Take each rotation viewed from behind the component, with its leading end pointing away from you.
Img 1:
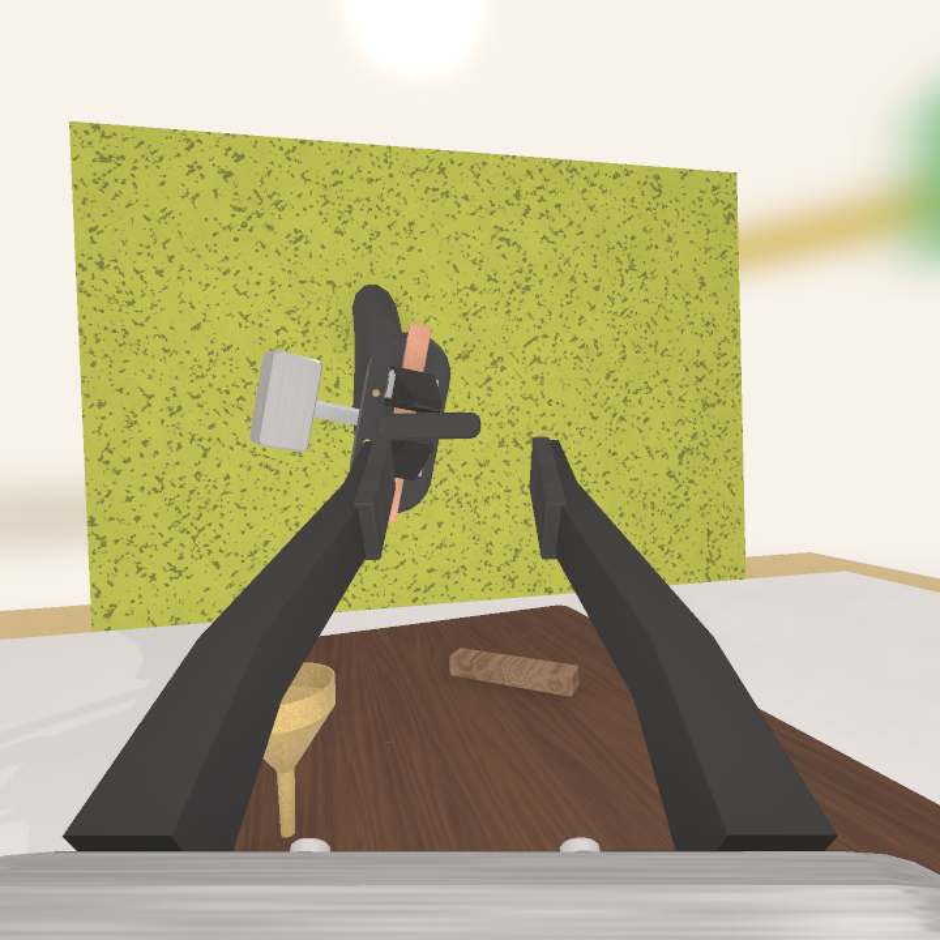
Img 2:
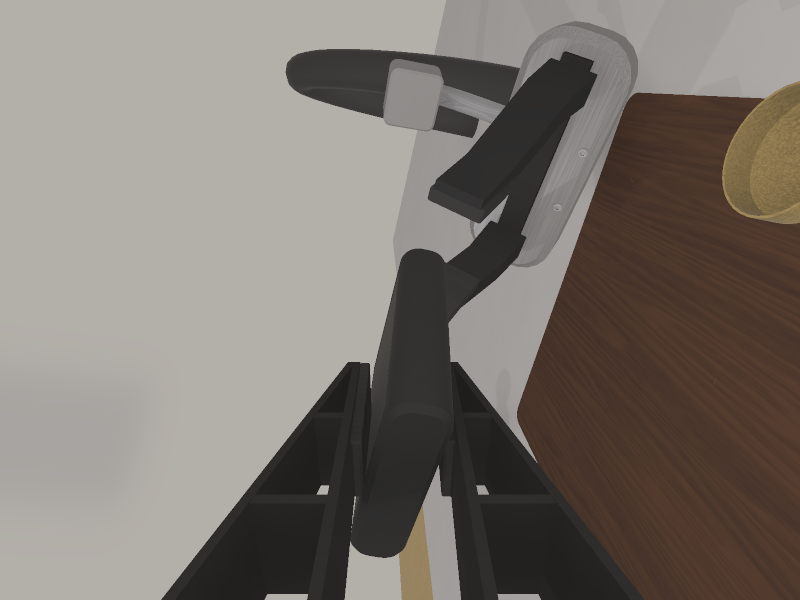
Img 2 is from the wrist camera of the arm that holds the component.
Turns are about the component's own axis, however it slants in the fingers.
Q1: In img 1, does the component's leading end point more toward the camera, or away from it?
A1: toward

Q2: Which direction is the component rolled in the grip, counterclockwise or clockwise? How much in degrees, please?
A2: clockwise, 12.3 degrees

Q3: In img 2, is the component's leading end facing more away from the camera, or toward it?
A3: away
